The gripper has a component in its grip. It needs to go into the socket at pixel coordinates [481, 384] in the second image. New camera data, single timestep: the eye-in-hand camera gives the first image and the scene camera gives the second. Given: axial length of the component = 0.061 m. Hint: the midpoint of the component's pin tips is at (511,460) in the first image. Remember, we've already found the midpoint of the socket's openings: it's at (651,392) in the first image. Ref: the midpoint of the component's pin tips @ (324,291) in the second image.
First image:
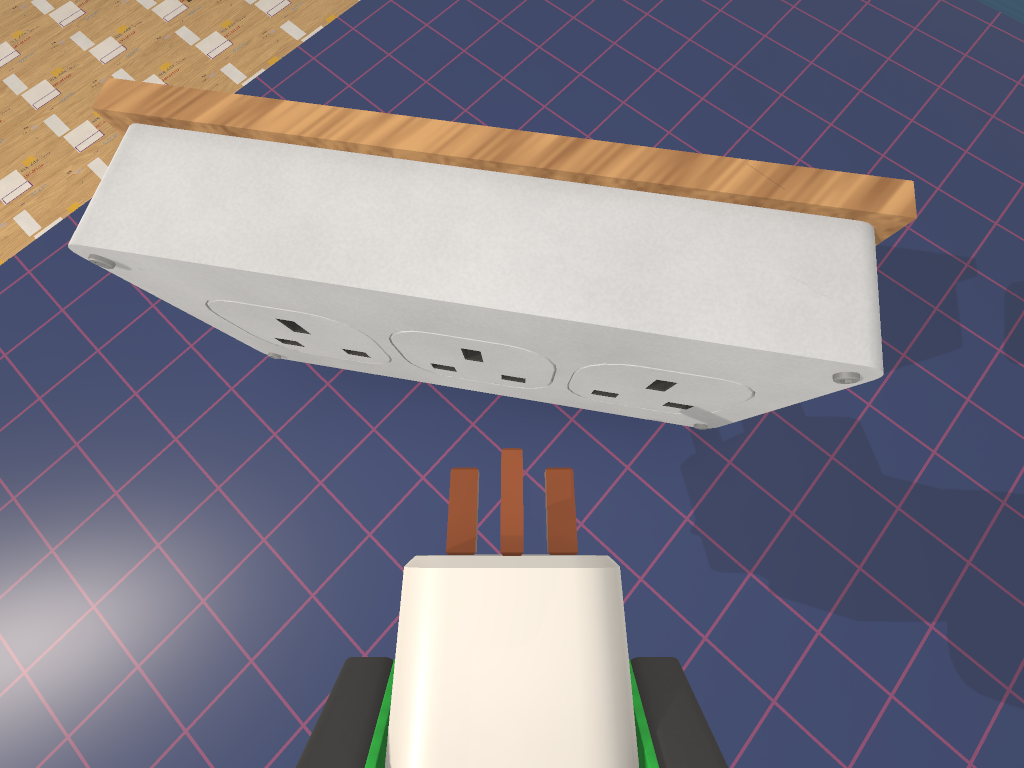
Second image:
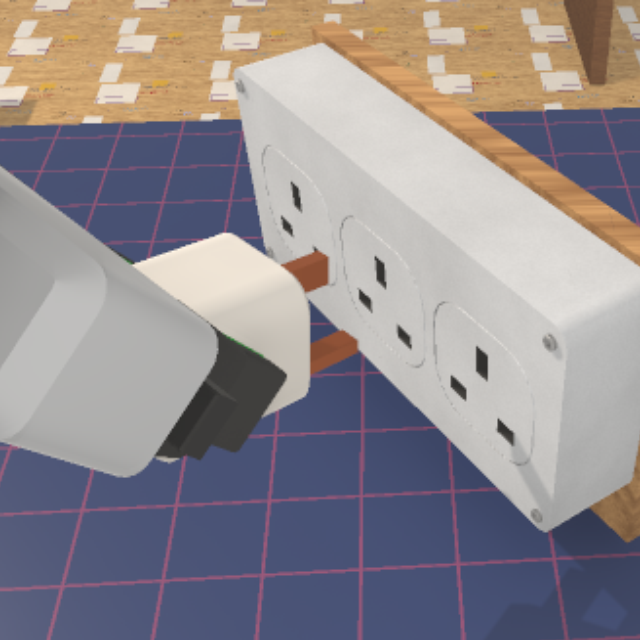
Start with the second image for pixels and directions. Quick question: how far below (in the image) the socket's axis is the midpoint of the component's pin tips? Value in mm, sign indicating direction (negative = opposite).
-40
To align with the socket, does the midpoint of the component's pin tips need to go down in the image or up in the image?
Down
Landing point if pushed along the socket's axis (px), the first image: (531,346)
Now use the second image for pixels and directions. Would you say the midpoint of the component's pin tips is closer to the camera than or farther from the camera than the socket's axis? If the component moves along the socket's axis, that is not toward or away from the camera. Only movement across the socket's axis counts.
Farther
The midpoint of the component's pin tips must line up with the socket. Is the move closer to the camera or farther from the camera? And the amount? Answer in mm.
Closer, 10 mm
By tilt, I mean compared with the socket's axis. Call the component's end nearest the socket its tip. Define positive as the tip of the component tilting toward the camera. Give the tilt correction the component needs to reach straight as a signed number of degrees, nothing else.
12.8
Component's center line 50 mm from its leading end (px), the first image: (511,760)
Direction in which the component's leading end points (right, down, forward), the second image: [0.68, -0.43, 0.60]
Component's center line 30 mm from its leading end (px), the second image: (230,330)
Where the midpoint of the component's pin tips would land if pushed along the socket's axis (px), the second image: (407,257)
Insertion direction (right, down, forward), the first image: [0.17, -0.95, 0.25]
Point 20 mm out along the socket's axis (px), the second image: (421,414)
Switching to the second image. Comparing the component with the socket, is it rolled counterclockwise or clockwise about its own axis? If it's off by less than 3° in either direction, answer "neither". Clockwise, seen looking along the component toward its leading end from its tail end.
neither
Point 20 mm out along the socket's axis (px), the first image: (645,464)
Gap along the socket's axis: 26 mm
